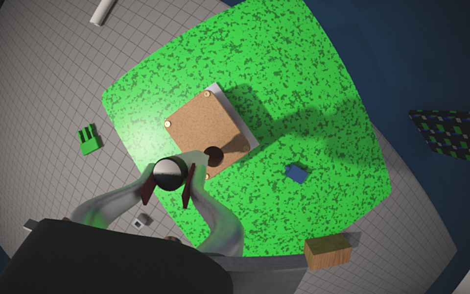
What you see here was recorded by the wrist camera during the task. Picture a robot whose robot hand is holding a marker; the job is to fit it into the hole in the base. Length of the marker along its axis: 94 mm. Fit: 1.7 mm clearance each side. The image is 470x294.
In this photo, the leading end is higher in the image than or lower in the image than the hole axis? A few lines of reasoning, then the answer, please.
Leading end at (208, 156), hole at (213, 156)
Gap along the axis ≈ 7.4 mm
Pushed straight in, it lands at (209, 154)
Its miss has a component of 1.9 px up in the image
Scale that way ≈ 1.02 px/mm
Offset = 1.9 / 1.02 = 1.9 mm
=> Higher
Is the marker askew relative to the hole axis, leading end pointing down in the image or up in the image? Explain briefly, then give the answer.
Leading end at (208, 156)
50 mm back along its center line: (192, 163)
If it were straight, that would be at (200, 170)
The difference has a component of 6.4 px up in the image
At about 1.39 px/mm, that's 6.4 / 1.39 = 4.6 mm
Its tail end leans asin(4.6 / 50) = 5° that way, so its leading end points down in the image
=> Down
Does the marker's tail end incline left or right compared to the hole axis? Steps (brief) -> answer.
Leading end at (208, 156)
50 mm back along its center line: (192, 163)
If it were straight, that would be at (200, 170)
The difference has a component of 7.7 px left
At about 1.41 px/mm, that's 7.7 / 1.41 = 5.5 mm
Its tail end leans asin(5.5 / 50) = 6° that way, so its leading end points right
=> Left
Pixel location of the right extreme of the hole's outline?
(224, 156)
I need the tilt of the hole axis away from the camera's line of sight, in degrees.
12
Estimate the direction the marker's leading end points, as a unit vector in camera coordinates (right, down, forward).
[0.10, -0.06, 0.99]
